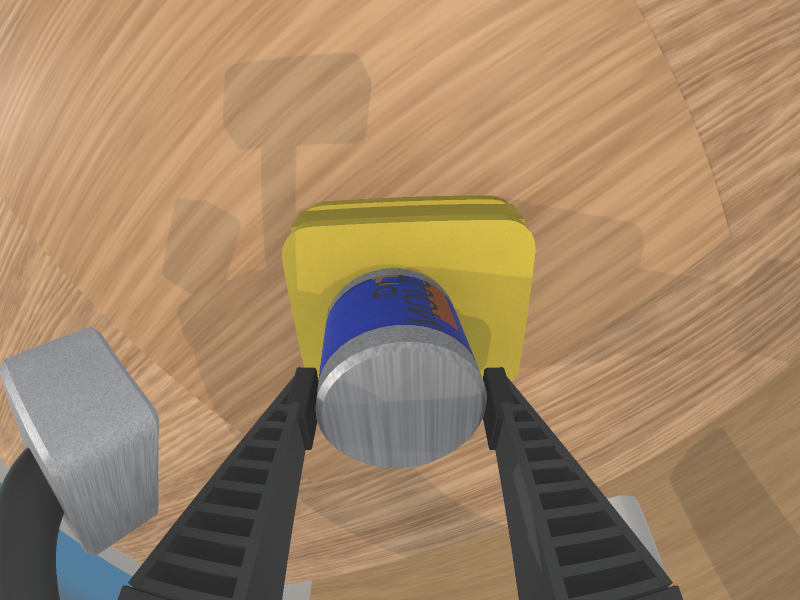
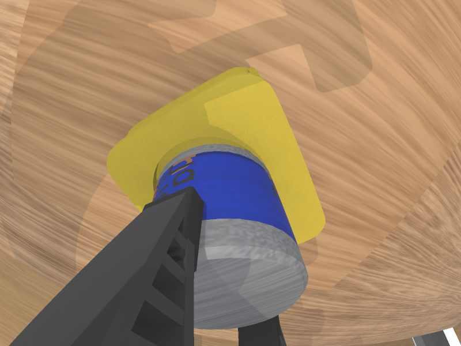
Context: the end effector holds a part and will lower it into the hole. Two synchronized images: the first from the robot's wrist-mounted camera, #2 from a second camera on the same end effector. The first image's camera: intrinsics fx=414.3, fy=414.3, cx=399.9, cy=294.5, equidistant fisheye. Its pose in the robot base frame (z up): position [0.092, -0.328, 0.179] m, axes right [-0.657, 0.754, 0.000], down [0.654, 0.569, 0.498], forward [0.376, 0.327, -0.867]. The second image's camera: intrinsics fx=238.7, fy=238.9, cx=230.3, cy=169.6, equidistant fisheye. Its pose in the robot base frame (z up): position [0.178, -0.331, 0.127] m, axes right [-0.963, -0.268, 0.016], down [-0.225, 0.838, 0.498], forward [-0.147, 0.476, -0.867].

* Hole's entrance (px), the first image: (391, 326)
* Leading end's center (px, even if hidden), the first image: (391, 326)
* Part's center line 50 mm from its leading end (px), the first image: (401, 409)
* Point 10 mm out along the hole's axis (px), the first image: (391, 340)
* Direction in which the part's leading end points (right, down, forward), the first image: [-0.08, -0.46, 0.89]
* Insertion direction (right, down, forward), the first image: [0.00, -0.50, 0.87]
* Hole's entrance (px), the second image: (209, 191)
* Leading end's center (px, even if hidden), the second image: (214, 194)
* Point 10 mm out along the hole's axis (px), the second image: (208, 204)
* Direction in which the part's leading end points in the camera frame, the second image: [-0.09, -0.54, 0.83]
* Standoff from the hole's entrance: 4 mm
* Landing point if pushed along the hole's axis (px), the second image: (215, 188)
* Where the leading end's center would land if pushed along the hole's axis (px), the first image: (391, 320)
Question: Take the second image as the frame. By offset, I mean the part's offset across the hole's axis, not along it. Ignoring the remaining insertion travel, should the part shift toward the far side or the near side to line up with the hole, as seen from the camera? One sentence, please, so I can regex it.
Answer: It should shift toward the far side.
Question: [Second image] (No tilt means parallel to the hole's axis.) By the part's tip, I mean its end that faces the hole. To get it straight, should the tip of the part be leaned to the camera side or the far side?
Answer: Lean it 3° to the far side.
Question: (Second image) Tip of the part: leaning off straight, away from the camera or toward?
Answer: Toward
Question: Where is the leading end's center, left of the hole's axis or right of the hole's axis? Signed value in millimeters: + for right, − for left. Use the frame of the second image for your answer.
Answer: +3
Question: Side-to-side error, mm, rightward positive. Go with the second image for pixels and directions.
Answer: 3 mm
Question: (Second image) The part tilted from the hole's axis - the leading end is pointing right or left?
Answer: Left
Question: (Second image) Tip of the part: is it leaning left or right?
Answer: Left.
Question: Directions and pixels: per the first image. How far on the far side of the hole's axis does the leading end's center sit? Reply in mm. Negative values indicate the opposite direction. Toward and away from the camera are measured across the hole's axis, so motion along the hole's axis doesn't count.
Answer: -3
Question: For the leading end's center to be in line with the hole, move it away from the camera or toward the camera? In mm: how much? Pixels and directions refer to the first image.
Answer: Away, 3 mm
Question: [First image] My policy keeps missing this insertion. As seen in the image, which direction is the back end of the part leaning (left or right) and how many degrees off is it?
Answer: Right, 5 degrees
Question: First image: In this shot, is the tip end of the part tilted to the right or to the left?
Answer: It's tilted to the left.
